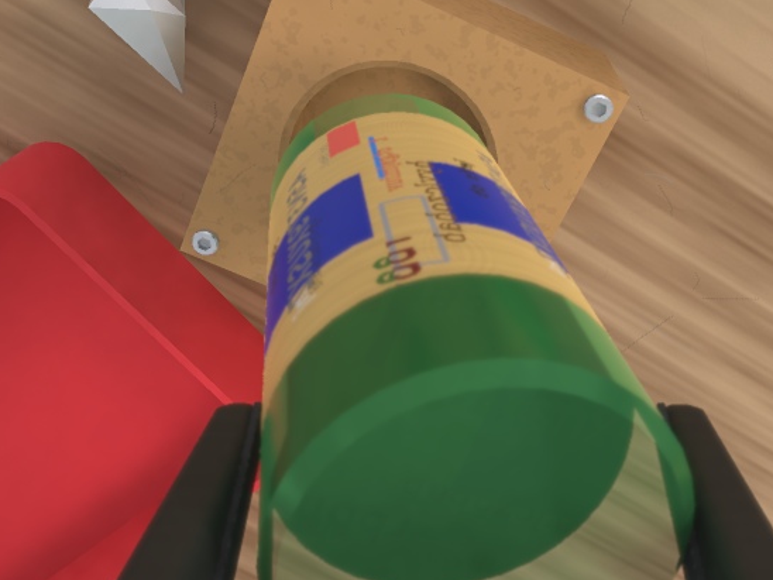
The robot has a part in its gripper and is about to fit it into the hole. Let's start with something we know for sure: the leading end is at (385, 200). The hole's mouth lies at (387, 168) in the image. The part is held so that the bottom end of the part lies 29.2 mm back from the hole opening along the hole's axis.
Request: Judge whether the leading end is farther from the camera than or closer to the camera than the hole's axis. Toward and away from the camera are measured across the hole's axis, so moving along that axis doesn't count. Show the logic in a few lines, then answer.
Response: Leading end at (385, 200), hole at (387, 168)
Gap along the axis ≈ 29.2 mm
Pushed straight in, it lands at (398, 156)
Its miss has a component of 15.2 px closer to the camera
Scale that way ≈ 3.86 px/mm
Offset = 15.2 / 3.86 = 3.9 mm
Final answer: closer

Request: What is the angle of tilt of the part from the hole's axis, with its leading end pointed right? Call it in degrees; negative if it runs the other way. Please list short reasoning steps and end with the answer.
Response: Leading end at (385, 200)
50 mm back along its center line: (418, 318)
If it were straight, that would be at (352, 317)
The difference has a component of 63.3 px right
At about 6.27 px/mm, that's 63.3 / 6.27 = 10.1 mm
Its rear end leans asin(10.1 / 50) = 12° that way, so its leading end points left
Final answer: -12

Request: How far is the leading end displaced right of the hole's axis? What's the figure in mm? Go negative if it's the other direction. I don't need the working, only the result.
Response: 1.6
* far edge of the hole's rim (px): (362, 256)
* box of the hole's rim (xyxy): [286, 68, 489, 260]
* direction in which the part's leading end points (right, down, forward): [-0.16, -0.37, 0.91]
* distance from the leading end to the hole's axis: 4.2 mm
